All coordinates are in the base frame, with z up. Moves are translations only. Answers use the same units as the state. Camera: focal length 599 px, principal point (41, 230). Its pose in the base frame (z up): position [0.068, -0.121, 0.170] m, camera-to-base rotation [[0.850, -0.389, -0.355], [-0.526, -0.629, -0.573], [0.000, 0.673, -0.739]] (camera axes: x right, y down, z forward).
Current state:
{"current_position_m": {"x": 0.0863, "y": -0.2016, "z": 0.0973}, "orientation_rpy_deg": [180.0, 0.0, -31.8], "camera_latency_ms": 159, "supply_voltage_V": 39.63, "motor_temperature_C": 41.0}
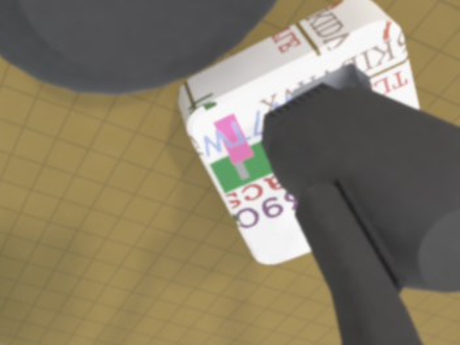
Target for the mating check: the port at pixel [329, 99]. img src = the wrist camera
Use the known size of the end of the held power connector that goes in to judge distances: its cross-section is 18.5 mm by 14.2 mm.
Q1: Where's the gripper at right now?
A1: {"x": 0.0863, "y": -0.2016, "z": 0.0973}
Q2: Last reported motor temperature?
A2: 41.0 C
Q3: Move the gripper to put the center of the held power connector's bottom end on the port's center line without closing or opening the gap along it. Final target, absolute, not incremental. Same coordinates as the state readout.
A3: {"x": 0.0953, "y": -0.2117, "z": 0.0973}
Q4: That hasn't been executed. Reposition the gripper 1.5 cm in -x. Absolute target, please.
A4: {"x": 0.0713, "y": -0.2016, "z": 0.0973}
